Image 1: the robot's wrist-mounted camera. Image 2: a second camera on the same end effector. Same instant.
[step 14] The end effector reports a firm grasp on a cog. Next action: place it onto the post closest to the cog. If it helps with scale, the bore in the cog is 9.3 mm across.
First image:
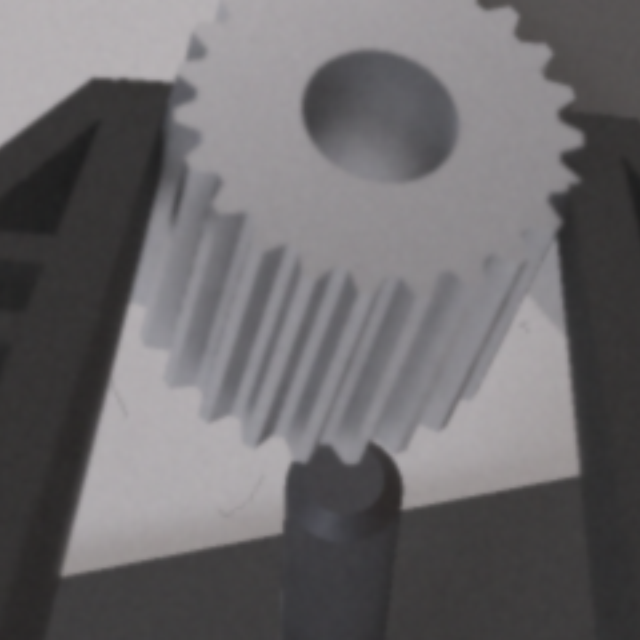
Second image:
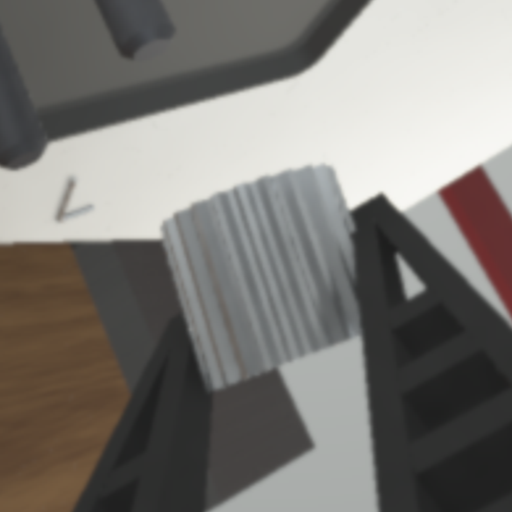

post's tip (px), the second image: (152, 50)
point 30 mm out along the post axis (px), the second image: (245, 242)
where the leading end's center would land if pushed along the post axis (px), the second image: (169, 40)
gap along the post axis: 25.1 mm
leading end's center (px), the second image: (248, 198)
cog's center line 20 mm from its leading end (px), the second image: (298, 352)

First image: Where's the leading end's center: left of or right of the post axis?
left

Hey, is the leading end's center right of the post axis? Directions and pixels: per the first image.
no

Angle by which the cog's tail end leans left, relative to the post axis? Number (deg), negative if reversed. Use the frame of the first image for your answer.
-9

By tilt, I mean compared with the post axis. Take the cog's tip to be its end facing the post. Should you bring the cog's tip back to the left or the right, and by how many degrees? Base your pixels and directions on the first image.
The right, 9°
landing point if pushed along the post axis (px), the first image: (306, 468)
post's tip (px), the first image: (344, 478)

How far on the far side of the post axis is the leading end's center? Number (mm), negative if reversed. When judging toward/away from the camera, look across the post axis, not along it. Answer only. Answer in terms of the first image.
0.6
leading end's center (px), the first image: (315, 294)
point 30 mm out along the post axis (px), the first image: (362, 266)

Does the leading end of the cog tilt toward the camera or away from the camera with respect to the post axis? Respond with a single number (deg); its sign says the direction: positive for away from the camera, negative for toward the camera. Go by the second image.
-4

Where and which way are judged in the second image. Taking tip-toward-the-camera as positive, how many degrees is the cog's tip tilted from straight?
4 degrees
